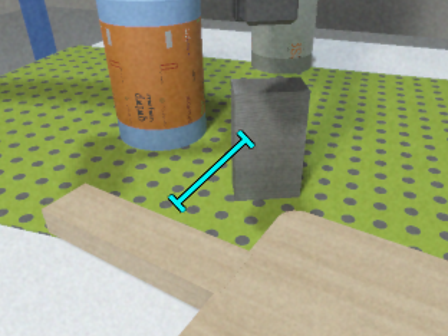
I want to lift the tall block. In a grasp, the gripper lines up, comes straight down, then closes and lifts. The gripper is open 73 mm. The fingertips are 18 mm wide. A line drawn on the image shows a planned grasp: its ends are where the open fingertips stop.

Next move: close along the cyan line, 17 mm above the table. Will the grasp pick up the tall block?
No.
